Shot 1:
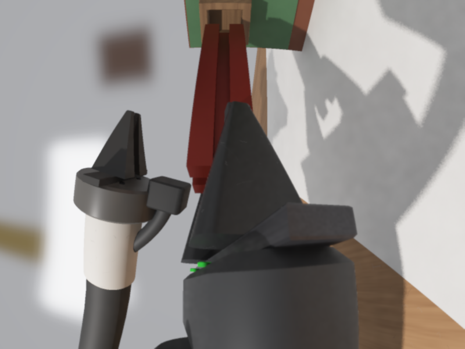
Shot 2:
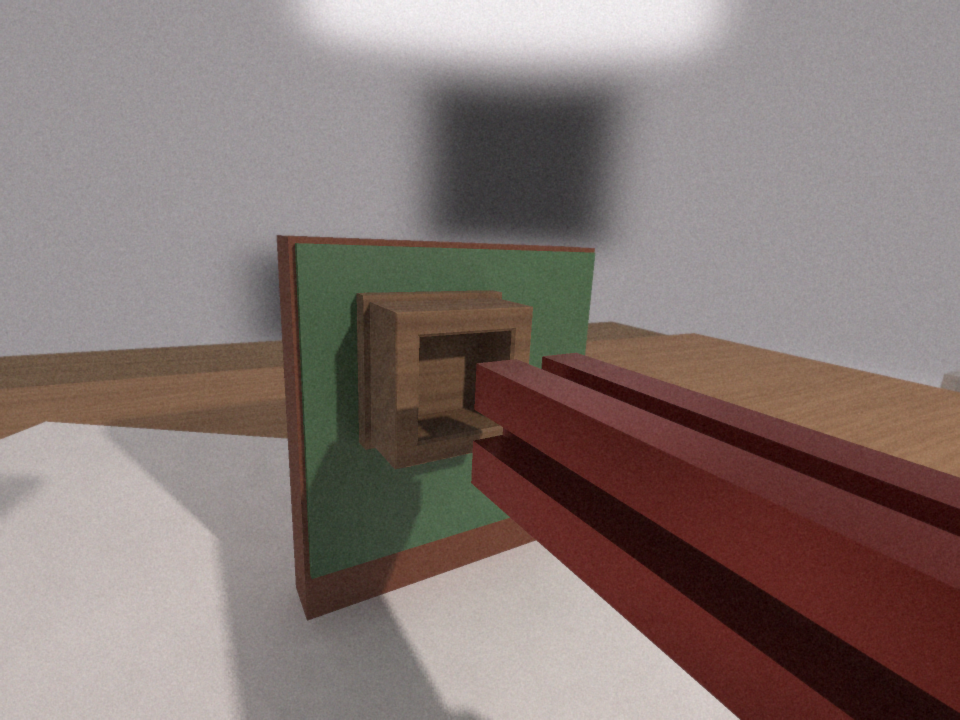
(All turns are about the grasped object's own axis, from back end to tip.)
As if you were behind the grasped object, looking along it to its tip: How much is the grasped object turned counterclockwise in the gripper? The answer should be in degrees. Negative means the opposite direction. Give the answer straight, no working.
13

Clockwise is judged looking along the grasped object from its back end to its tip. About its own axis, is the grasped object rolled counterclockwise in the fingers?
yes

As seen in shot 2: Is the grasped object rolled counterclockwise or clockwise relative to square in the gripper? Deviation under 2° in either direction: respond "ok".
counterclockwise

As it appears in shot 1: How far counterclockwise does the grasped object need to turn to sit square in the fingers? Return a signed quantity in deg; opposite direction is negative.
-13
